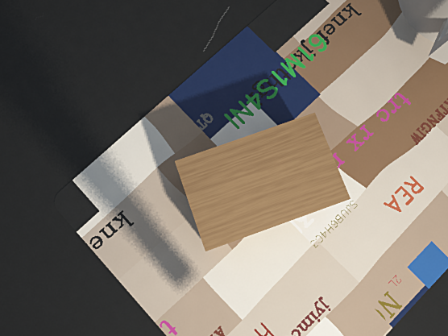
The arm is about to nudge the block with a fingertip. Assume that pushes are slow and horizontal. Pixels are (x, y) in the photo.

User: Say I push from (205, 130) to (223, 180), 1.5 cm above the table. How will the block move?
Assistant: It slides, and turns counterclockwise by about 25° (seen from above).
